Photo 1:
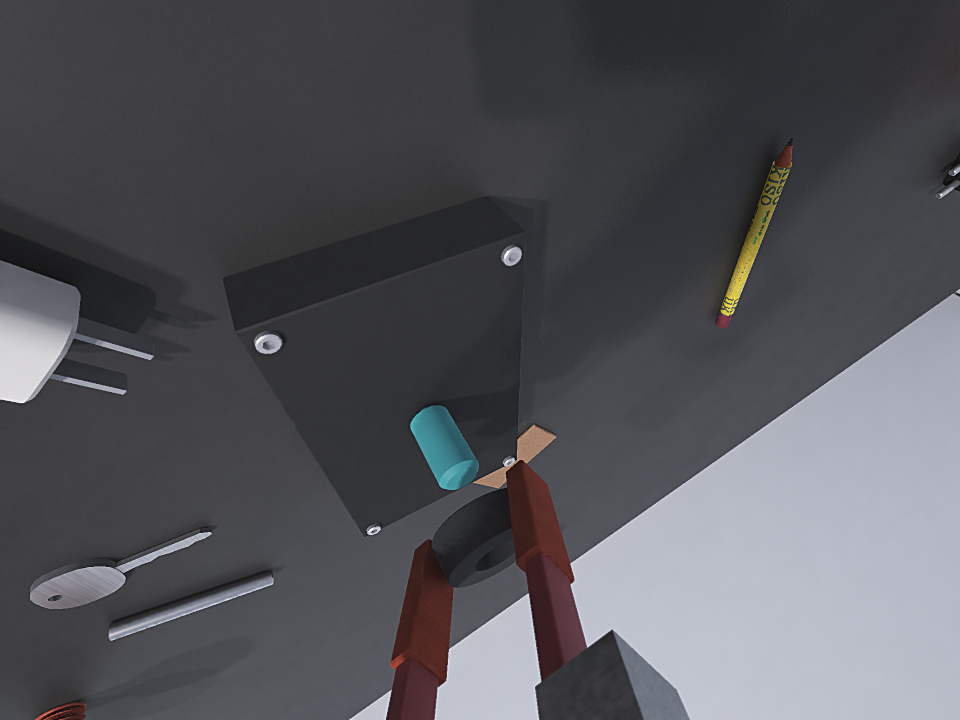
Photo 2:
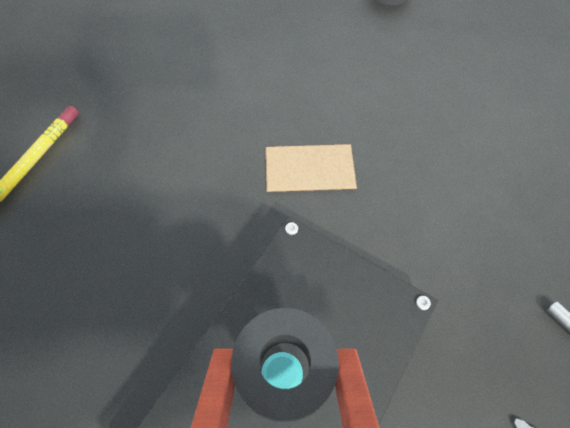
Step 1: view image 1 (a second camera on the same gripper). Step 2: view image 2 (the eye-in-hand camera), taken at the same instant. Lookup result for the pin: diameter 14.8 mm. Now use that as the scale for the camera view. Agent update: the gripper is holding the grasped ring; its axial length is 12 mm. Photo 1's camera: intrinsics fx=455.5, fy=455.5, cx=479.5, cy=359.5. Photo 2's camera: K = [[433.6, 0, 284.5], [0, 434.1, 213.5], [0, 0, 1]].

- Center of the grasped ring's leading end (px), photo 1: (479, 520)
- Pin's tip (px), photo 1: (462, 479)
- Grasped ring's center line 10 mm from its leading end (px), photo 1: (495, 549)
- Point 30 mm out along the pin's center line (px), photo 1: (507, 562)
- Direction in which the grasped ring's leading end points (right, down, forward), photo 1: [-0.47, -0.65, 0.60]
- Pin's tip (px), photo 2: (281, 372)
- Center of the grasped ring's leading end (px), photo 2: (284, 367)
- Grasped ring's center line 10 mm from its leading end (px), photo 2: (284, 361)
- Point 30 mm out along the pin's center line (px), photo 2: (281, 356)
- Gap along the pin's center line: 15.0 mm
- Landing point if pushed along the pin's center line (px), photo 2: (284, 374)
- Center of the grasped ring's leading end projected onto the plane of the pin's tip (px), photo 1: (458, 481)
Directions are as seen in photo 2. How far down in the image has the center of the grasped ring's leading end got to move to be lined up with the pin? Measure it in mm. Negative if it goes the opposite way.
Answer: -0.8
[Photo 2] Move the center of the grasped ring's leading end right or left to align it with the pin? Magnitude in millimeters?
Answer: 1.1 mm left
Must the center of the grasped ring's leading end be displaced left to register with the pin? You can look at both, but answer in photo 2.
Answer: Yes
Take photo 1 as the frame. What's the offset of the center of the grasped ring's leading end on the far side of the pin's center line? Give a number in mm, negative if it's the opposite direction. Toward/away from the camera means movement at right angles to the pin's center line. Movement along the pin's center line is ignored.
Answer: -0.3
